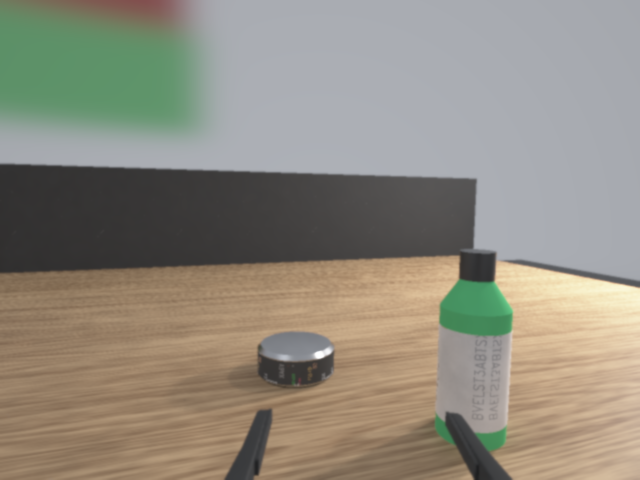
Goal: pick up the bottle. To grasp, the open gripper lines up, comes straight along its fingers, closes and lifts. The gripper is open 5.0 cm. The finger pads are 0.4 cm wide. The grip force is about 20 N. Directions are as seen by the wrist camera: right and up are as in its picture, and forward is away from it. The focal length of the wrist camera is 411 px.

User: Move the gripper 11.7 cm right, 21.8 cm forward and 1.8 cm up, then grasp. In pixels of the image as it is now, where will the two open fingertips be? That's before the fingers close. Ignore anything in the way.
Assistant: (445, 279) and (506, 280)

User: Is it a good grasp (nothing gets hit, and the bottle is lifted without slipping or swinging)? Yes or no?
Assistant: Yes
